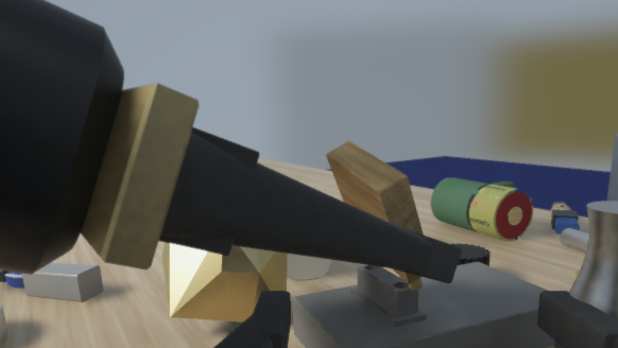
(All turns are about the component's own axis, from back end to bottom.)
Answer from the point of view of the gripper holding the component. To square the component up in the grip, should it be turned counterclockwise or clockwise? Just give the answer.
counterclockwise
